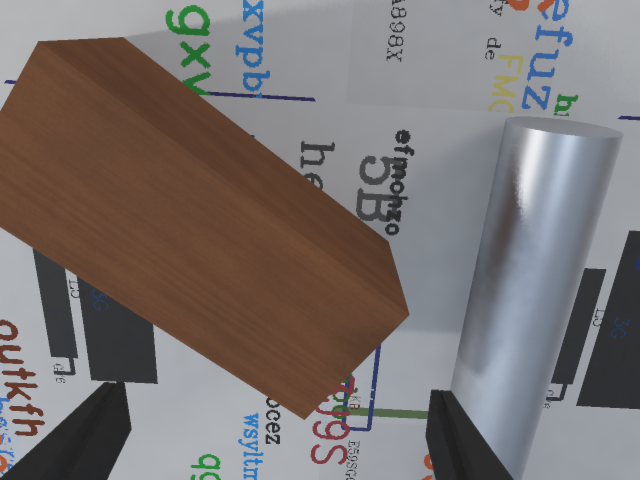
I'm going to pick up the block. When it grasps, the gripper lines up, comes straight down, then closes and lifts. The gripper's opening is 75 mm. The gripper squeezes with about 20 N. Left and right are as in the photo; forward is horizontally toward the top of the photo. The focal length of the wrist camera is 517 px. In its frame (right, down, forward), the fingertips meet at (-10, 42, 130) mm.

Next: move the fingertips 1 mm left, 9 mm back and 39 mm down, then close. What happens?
It slips out as the fingers close.
